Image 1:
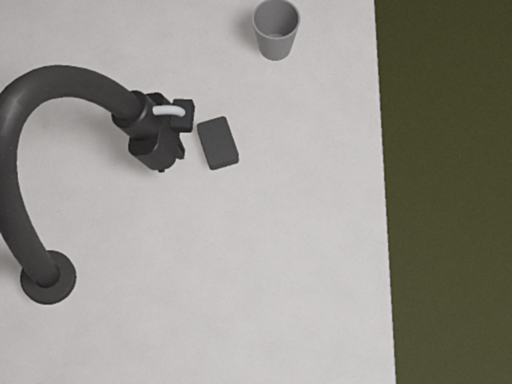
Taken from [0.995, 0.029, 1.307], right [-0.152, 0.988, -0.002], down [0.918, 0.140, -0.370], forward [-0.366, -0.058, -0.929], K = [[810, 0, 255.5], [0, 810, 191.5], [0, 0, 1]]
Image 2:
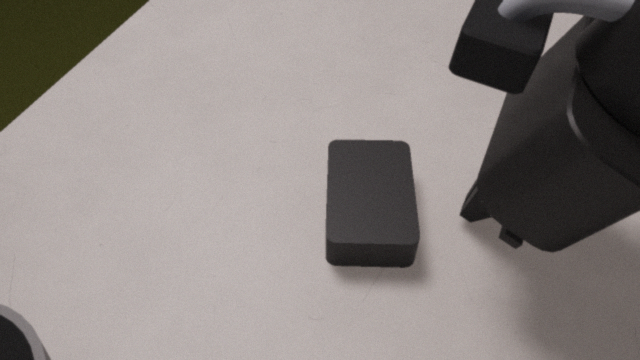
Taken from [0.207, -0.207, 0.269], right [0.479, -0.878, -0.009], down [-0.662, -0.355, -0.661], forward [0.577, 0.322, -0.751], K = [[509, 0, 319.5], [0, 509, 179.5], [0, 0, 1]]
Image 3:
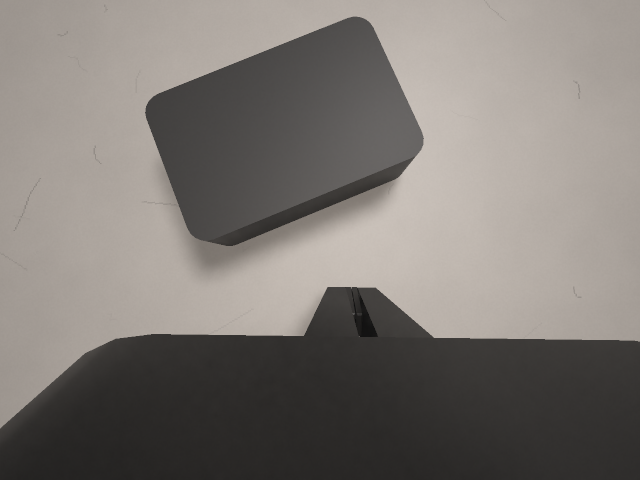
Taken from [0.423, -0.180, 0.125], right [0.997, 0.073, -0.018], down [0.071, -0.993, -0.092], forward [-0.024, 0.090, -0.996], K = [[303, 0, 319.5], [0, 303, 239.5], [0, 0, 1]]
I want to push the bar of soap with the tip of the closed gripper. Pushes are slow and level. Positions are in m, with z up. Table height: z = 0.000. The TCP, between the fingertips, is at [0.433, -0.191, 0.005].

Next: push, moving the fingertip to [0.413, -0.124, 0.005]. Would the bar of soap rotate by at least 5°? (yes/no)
yes

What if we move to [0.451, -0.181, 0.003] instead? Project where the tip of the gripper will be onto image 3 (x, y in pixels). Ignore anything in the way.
[395, 273]
